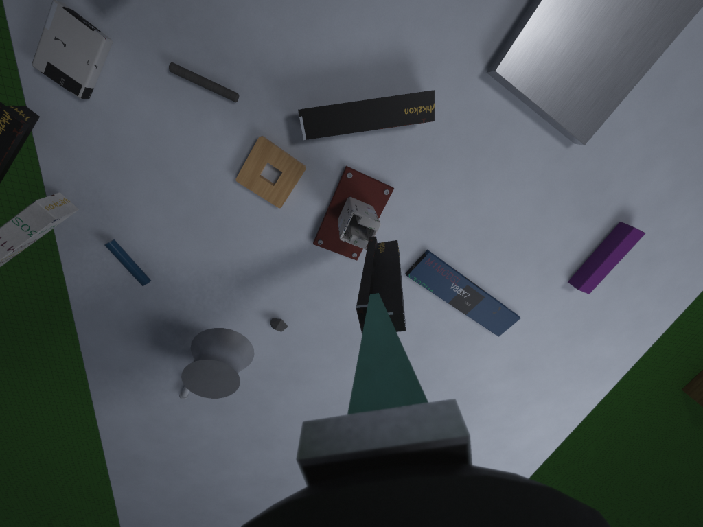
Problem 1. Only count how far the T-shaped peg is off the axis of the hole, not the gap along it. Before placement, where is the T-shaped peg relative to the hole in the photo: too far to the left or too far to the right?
It's too far to the right.
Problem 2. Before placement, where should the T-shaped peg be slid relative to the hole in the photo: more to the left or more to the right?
It should be slid more to the left.
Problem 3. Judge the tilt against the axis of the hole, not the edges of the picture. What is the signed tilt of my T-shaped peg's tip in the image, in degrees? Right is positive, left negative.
9°
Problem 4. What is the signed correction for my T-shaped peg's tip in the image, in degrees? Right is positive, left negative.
-9°
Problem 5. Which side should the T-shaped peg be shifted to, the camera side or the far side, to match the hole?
The camera side, 13.8 mm.
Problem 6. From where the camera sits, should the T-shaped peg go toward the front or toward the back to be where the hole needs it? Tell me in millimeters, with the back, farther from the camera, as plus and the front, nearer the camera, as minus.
-13.8 mm
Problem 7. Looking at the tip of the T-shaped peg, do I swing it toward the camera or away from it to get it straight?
Toward
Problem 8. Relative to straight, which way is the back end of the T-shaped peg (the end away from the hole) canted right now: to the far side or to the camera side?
Camera side
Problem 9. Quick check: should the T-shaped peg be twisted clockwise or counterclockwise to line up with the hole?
clockwise
